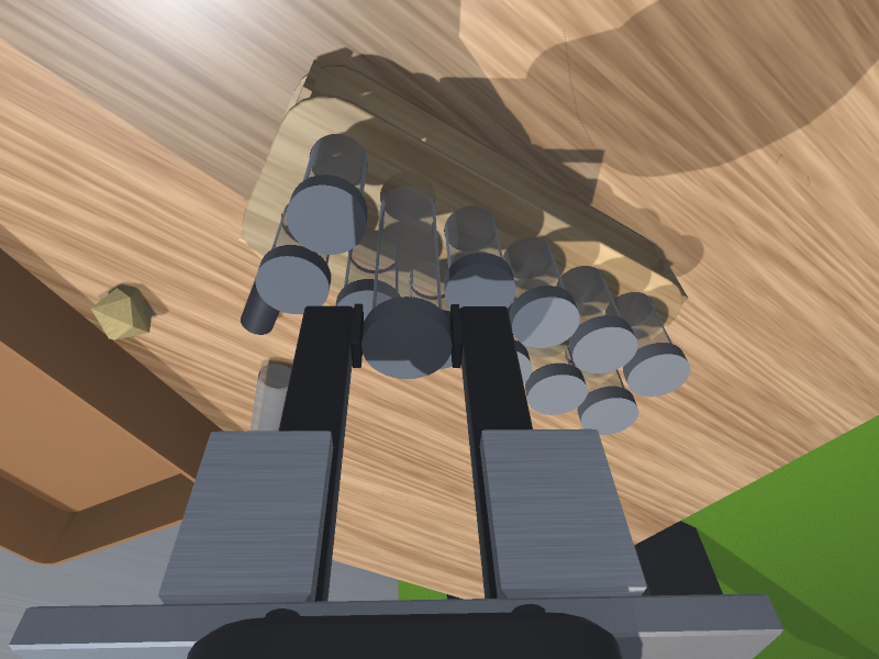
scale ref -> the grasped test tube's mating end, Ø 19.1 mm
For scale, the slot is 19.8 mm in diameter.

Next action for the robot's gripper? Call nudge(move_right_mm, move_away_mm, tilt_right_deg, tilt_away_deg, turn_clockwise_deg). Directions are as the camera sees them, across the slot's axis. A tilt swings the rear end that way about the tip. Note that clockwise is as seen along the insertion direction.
nudge(0.0, 0.1, 0, 0, 0)
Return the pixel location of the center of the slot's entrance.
[407, 197]
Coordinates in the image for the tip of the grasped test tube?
[407, 210]
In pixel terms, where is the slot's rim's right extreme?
[435, 197]
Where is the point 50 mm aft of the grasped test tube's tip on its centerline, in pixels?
[407, 299]
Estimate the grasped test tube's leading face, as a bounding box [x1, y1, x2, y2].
[382, 187, 432, 231]
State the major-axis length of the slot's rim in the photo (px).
55 px
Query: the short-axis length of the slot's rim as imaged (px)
50 px
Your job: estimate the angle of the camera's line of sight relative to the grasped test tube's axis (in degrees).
29.1 degrees
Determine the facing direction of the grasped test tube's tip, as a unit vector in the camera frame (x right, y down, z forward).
[-0.03, -0.67, 0.74]
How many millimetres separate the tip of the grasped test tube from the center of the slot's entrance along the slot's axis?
9 mm
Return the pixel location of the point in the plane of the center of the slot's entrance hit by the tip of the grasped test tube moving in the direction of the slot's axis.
[407, 197]
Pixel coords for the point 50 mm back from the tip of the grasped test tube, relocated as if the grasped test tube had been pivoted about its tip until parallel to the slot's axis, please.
[407, 300]
